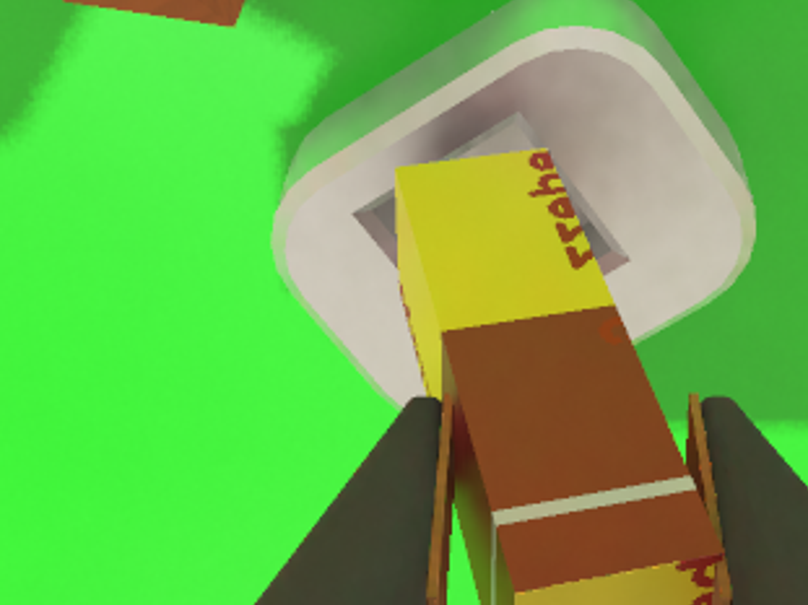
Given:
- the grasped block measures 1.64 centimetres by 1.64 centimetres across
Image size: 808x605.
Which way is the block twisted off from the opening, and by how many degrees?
Clockwise, 34.1°

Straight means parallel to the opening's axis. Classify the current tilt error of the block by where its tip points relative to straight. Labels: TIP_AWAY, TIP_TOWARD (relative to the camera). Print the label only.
TIP_TOWARD

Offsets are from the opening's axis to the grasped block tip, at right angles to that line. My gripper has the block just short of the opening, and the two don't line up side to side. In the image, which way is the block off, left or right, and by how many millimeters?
Left, 2.4 mm

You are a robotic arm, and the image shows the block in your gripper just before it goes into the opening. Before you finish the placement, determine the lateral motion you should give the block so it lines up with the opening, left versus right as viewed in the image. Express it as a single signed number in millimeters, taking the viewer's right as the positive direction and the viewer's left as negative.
+2.4 mm

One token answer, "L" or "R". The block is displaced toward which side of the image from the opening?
L

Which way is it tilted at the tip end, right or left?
left

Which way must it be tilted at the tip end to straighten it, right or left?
right

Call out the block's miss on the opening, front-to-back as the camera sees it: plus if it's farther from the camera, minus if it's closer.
-4.6 mm
